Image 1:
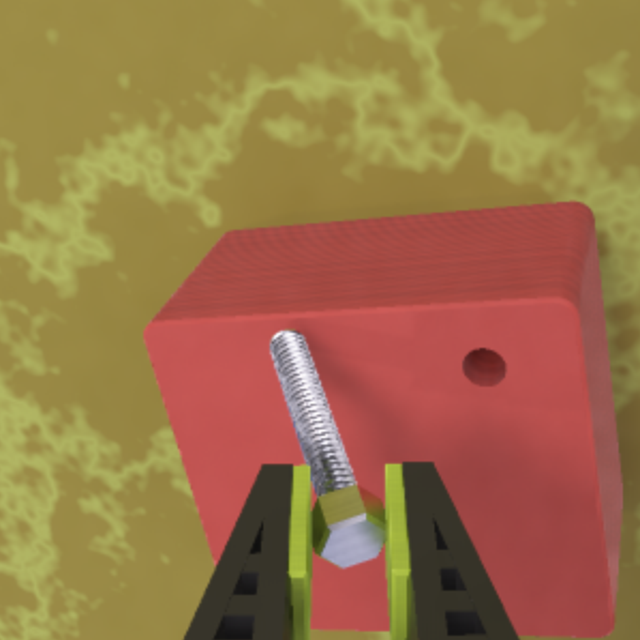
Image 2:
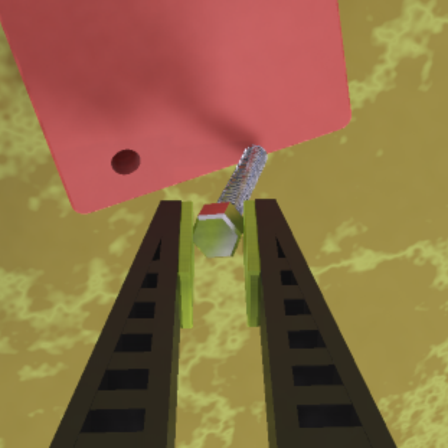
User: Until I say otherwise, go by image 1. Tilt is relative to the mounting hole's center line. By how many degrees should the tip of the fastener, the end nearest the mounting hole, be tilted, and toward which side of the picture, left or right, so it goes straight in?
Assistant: 30.7° to the right
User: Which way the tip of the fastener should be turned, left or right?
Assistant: It should be turned to the right.
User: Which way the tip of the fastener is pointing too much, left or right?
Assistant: It points too much to the left.
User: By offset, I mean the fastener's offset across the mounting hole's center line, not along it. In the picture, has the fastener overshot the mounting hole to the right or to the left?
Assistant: It has overshot to the left.
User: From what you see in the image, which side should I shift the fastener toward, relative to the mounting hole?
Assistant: The right
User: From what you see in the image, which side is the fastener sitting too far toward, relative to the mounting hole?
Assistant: The left
